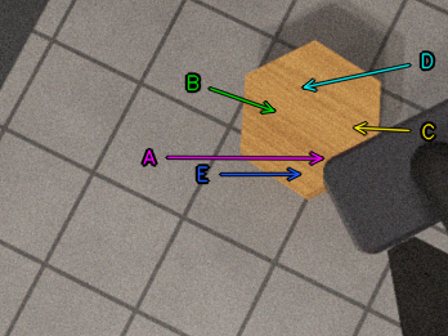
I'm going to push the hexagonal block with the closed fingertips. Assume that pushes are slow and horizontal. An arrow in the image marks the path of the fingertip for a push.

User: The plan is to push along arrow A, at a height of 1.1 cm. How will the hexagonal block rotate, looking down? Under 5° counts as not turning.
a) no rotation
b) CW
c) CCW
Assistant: c
